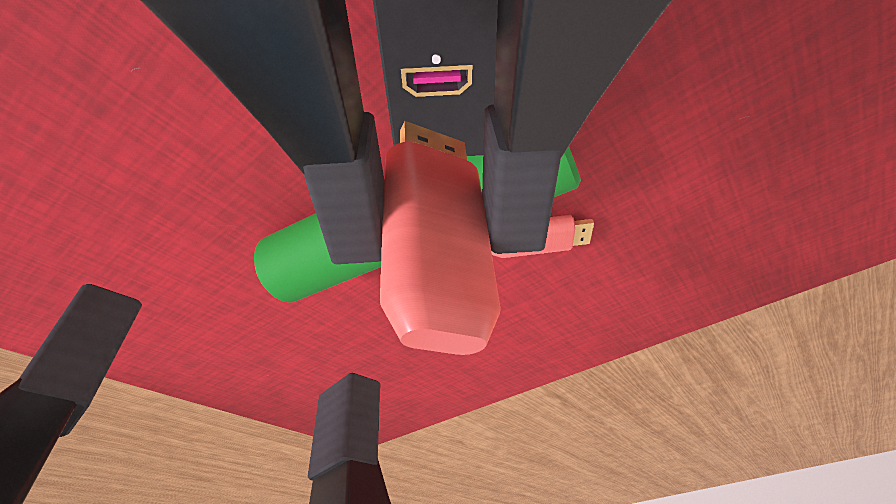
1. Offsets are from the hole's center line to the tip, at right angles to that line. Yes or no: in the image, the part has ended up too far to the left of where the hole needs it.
Yes

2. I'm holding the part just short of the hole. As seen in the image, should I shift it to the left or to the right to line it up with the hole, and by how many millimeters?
To the right, 2.4 mm

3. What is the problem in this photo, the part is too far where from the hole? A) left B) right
A

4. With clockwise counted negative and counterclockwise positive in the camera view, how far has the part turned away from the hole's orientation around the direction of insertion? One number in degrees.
-27°

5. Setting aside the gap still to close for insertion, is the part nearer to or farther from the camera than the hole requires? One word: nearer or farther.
farther

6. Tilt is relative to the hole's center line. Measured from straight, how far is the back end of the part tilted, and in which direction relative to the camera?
4°, away from the camera
